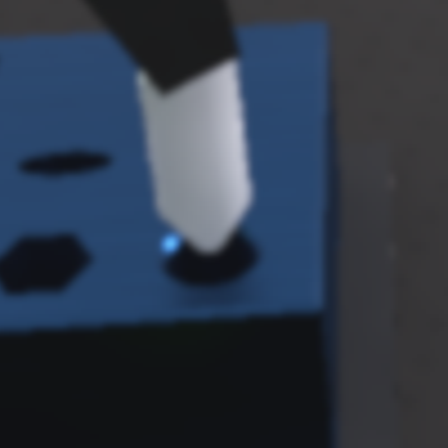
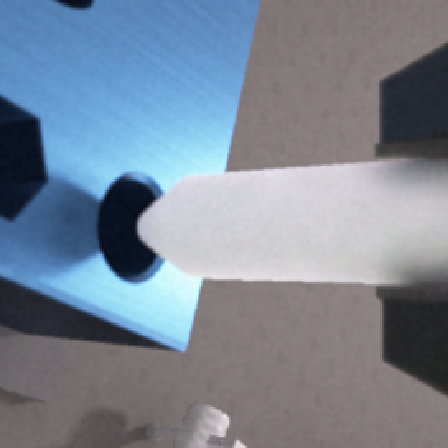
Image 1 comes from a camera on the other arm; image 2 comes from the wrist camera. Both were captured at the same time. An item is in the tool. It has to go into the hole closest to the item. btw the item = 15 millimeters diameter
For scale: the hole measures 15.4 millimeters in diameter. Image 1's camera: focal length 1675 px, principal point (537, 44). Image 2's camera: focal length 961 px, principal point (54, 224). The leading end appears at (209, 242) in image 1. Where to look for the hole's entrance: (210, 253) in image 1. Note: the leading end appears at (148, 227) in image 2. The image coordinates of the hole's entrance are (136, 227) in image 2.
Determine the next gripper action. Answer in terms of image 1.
It's lined up and straight, so push it straight in.
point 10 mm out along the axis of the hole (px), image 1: (204, 207)
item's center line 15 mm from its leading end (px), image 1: (200, 171)
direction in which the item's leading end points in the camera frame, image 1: [0.00, 0.85, 0.53]
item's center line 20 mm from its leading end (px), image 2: (259, 225)
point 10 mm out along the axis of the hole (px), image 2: (187, 227)
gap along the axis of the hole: 2.4 mm
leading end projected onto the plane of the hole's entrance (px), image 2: (136, 227)
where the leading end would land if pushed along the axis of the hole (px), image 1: (210, 253)
